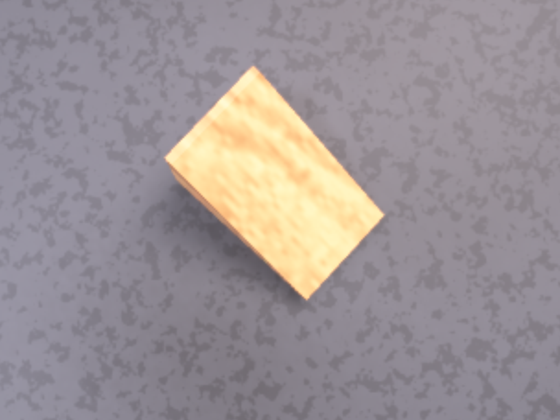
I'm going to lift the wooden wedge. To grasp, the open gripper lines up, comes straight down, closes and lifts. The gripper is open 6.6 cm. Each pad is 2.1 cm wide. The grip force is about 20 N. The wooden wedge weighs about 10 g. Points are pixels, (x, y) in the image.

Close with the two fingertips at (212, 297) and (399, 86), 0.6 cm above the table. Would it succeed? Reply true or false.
true
